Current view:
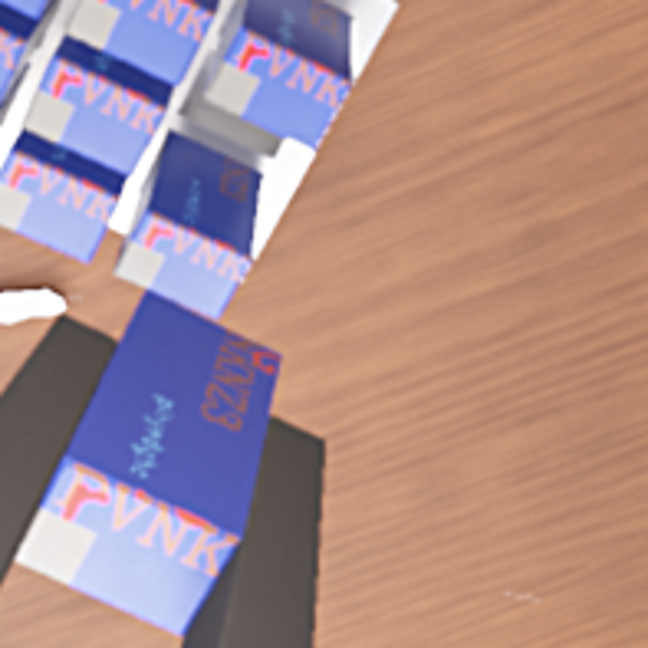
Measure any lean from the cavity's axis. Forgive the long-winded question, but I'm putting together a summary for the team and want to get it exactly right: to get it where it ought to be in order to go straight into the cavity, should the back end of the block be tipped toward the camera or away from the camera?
Away
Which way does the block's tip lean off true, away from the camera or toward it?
Away
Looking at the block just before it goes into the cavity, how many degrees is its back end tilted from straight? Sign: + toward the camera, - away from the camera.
+4°
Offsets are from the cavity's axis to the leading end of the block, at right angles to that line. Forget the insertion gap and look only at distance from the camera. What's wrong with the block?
Too far from the camera.
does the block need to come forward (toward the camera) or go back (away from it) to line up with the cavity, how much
forward, 4.3 mm
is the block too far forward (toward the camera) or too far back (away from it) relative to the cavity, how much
too far back, 4.3 mm
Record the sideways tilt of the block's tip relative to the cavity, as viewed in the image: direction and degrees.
Right, 4°
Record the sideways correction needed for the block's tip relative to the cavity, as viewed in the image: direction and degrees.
Left, 4°
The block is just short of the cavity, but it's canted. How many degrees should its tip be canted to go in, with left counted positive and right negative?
+4°
